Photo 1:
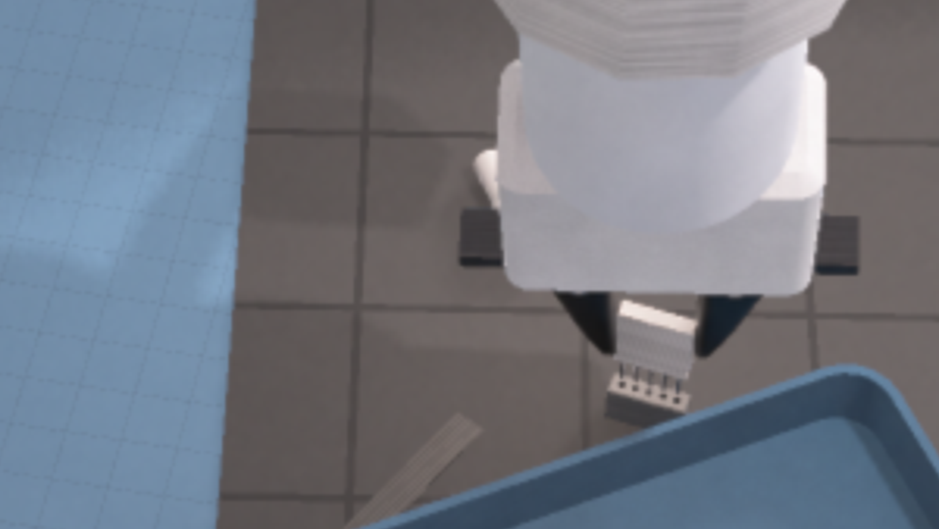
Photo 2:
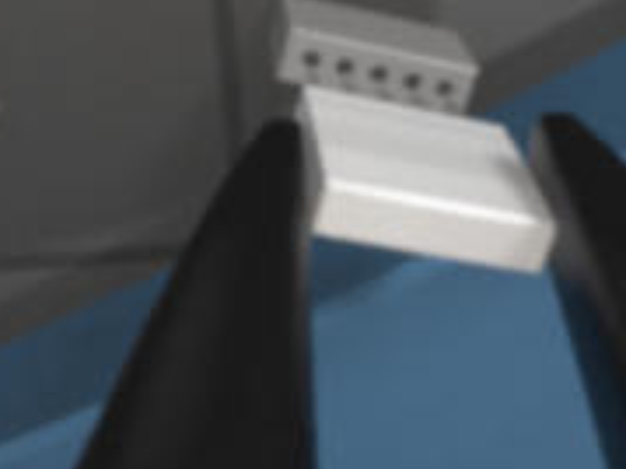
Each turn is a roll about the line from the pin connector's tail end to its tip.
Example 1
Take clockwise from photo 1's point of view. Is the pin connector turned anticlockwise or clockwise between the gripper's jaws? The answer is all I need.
Clockwise
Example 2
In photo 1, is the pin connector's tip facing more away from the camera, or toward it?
Away
